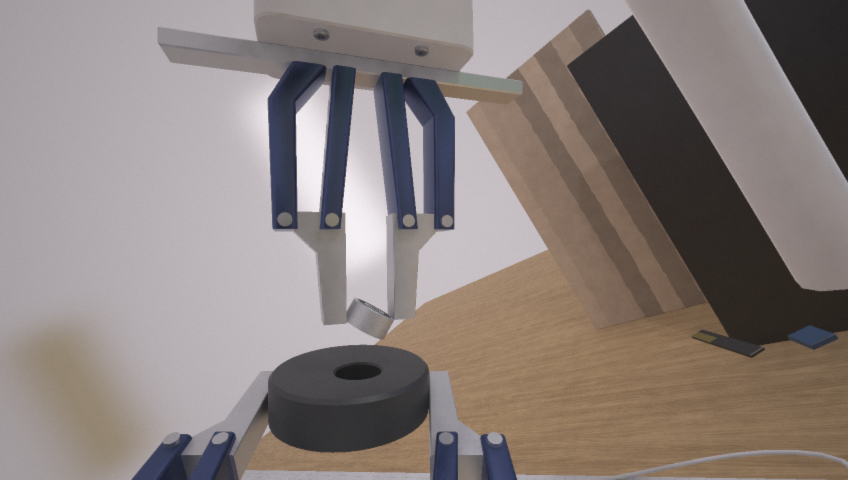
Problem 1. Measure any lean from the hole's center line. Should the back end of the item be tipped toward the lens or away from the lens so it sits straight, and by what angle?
Toward the lens, 3.8°
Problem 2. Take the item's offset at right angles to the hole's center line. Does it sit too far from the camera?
No.
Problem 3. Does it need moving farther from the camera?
Yes.
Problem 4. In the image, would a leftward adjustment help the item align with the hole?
Yes
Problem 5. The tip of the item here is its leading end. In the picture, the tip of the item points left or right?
left
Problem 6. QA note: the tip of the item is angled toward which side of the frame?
Left
